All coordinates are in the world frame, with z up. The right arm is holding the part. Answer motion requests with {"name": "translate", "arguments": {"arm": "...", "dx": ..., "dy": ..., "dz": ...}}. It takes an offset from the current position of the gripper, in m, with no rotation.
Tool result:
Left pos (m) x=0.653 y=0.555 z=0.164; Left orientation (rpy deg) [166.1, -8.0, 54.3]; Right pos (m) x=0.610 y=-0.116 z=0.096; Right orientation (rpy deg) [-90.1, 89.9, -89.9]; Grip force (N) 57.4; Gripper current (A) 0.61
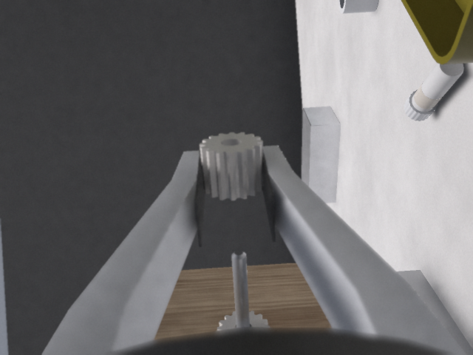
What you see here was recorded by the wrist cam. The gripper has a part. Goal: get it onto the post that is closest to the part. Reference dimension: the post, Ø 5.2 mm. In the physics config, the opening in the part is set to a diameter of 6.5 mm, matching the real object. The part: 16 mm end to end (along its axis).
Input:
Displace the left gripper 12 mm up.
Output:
{"name": "translate", "arguments": {"arm": "left", "dx": 0.000, "dy": 0.000, "dz": 0.012}}
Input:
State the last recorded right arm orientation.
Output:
[-90.1, 89.9, -89.9]
